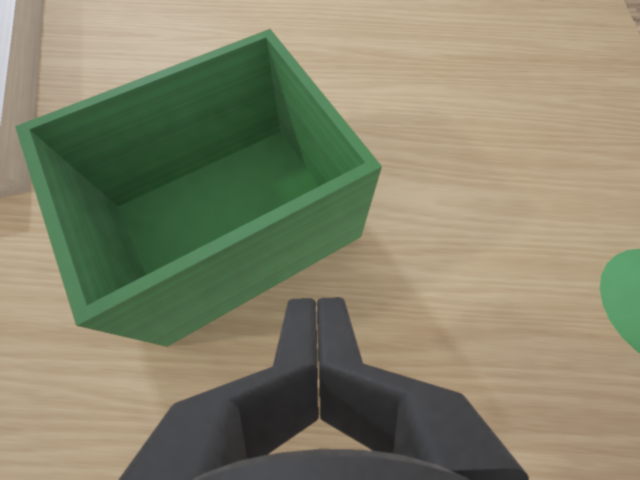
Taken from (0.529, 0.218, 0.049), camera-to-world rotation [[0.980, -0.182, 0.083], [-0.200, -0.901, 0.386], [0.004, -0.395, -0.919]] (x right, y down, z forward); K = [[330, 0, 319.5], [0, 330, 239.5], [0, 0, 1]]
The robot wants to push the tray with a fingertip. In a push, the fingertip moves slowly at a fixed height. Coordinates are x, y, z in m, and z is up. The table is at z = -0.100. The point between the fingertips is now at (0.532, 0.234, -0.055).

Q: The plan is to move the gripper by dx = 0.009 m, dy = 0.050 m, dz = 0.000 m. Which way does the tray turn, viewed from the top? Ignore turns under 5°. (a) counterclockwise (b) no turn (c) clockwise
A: a

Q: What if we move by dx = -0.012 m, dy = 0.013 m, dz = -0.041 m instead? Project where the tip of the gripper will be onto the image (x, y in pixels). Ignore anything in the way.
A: (285, 315)

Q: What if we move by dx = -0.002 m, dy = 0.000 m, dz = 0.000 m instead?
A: (309, 326)

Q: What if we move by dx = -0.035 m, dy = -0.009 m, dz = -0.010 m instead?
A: (215, 380)

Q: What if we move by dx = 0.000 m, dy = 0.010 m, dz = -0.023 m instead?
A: (312, 308)

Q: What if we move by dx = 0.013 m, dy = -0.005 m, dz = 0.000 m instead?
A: (362, 333)

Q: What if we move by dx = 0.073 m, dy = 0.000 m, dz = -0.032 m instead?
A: (489, 301)

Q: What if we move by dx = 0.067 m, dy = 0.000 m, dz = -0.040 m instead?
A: (466, 308)
